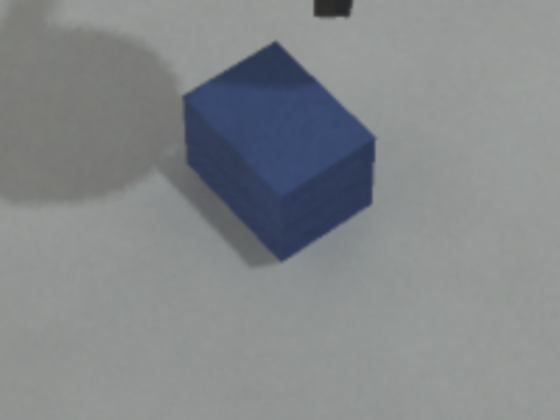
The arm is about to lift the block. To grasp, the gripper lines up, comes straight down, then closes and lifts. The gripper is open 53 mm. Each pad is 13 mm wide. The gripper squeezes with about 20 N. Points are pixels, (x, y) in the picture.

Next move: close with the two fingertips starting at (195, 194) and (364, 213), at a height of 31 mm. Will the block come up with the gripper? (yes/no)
no
